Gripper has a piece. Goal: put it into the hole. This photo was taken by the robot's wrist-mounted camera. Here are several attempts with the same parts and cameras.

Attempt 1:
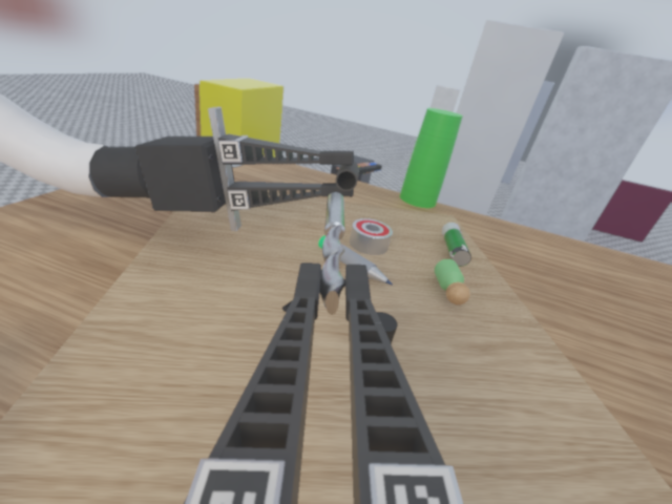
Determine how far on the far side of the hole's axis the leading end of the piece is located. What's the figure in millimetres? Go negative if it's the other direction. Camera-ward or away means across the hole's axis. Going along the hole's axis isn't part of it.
7

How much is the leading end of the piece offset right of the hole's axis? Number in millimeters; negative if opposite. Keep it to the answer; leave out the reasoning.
-4

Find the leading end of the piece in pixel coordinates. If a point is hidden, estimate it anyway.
[335, 200]

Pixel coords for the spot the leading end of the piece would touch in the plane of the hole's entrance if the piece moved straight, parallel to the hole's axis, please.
[339, 187]

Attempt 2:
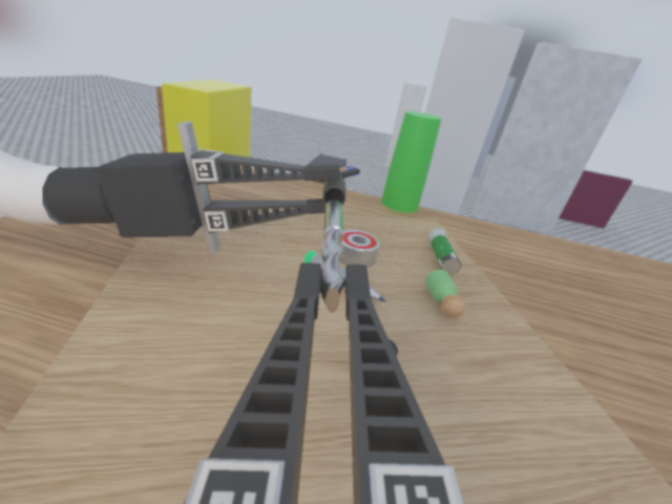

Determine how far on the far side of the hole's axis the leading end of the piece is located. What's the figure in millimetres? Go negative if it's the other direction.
5

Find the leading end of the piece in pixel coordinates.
[334, 207]

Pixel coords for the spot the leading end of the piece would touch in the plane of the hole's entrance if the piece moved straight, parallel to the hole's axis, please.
[334, 204]

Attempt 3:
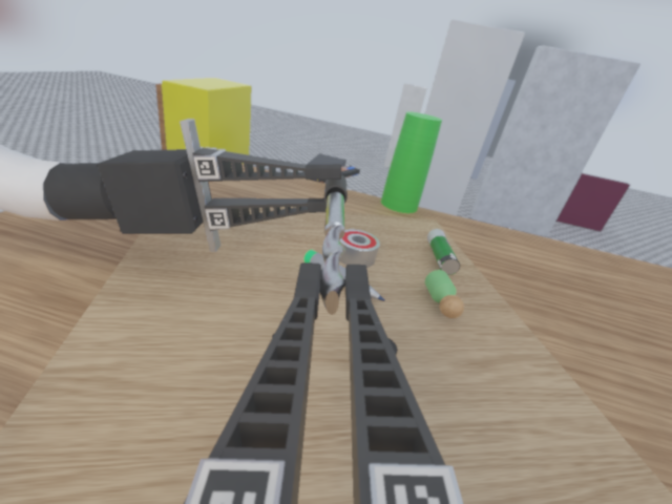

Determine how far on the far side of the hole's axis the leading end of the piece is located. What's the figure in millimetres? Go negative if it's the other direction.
0

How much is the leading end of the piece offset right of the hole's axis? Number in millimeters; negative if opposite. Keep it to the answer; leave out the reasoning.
0

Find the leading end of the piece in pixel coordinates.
[335, 200]

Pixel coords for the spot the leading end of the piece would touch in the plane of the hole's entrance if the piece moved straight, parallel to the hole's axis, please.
[335, 196]

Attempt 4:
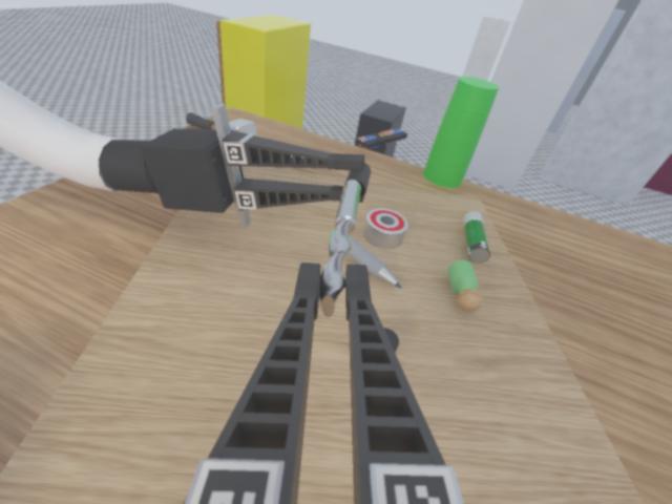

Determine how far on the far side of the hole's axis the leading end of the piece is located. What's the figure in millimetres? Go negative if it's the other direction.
-7

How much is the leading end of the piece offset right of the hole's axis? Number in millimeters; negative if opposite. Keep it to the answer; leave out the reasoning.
-2

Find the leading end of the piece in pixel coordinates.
[352, 187]

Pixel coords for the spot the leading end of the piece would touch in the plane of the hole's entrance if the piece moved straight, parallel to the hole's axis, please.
[354, 180]

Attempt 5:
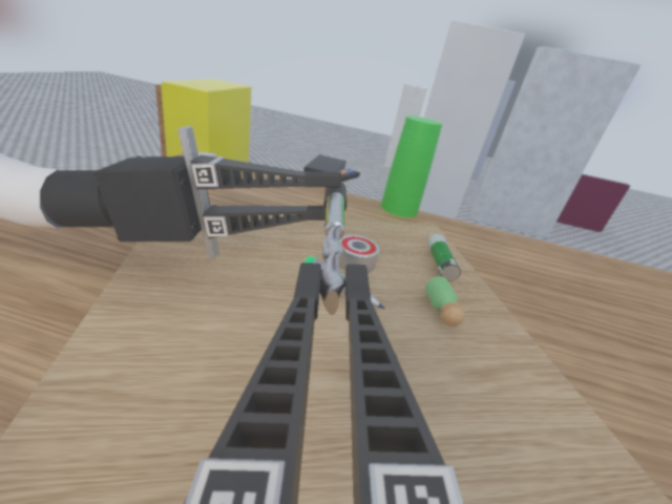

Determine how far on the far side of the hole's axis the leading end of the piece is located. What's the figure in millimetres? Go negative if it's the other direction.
-4

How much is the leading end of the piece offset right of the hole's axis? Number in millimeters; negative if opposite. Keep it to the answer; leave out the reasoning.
0

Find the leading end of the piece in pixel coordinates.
[335, 200]

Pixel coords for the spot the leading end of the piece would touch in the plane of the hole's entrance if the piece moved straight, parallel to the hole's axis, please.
[335, 199]

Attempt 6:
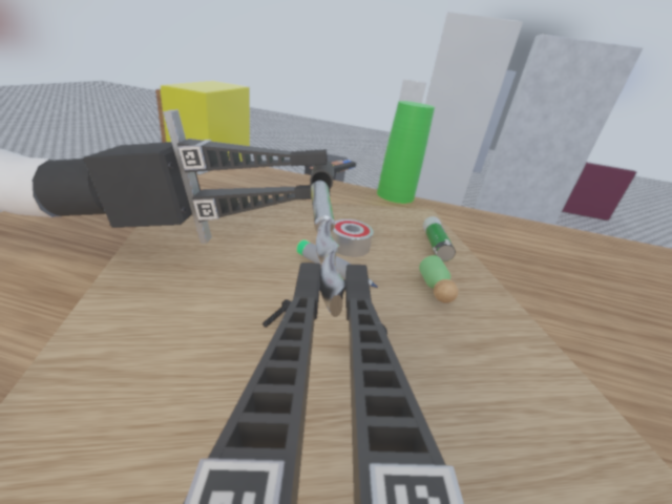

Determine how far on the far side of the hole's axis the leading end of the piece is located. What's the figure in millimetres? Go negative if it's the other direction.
2

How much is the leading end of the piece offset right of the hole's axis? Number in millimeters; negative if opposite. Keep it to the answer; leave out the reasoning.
-1

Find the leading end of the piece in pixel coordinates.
[319, 188]

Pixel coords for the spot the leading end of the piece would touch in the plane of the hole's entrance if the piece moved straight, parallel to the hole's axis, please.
[320, 183]

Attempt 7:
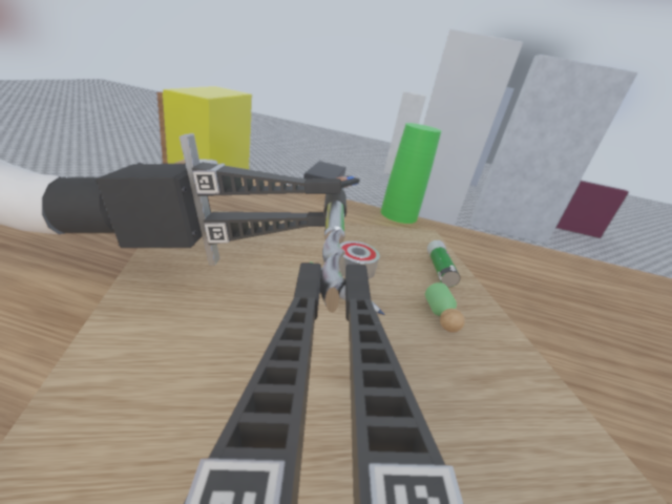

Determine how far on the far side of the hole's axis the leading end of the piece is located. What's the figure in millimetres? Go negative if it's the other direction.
-3

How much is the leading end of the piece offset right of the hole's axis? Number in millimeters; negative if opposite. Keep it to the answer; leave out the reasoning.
0

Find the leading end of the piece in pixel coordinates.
[335, 208]

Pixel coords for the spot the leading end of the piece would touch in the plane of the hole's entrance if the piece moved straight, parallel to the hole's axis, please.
[335, 207]

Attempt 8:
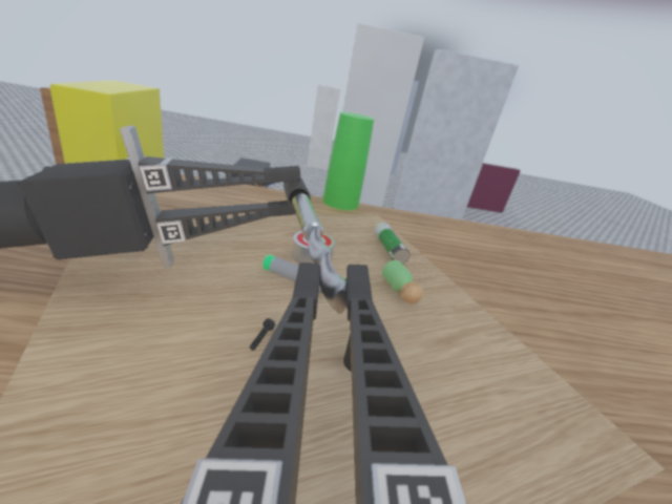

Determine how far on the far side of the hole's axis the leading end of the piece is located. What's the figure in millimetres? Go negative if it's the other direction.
-1

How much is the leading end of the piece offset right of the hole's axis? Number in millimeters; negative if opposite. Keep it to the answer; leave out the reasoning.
0

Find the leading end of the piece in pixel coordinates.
[300, 201]

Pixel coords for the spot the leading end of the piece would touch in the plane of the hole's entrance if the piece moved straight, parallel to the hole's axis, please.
[299, 197]
